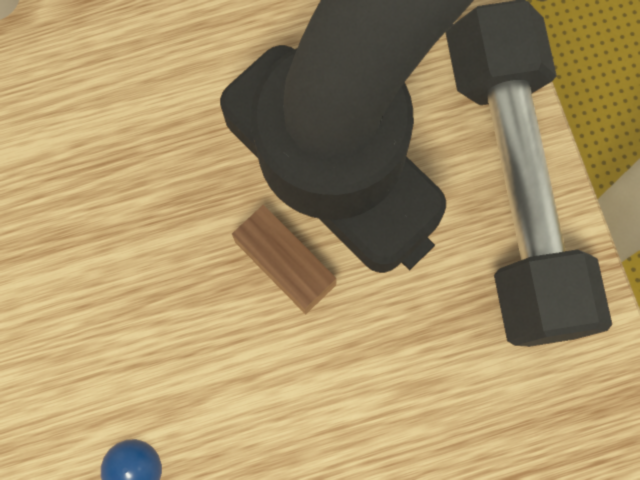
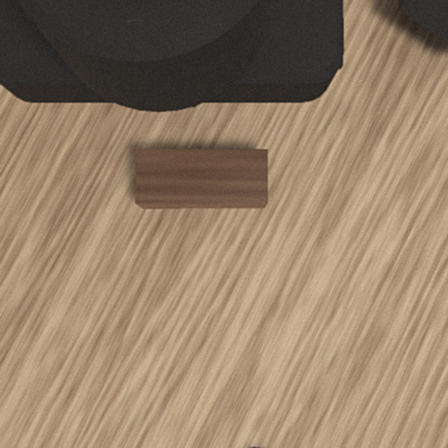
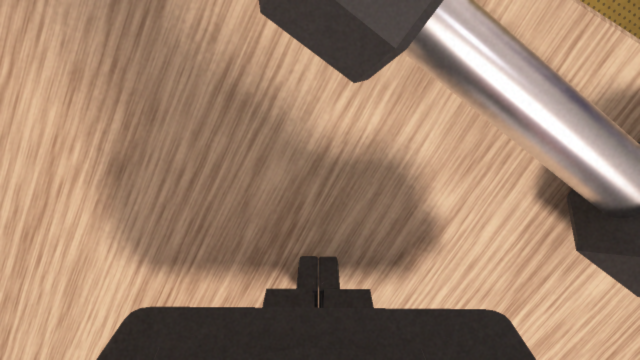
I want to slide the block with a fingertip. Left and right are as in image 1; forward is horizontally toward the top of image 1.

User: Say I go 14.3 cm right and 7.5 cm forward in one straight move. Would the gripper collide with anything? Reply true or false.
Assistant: true
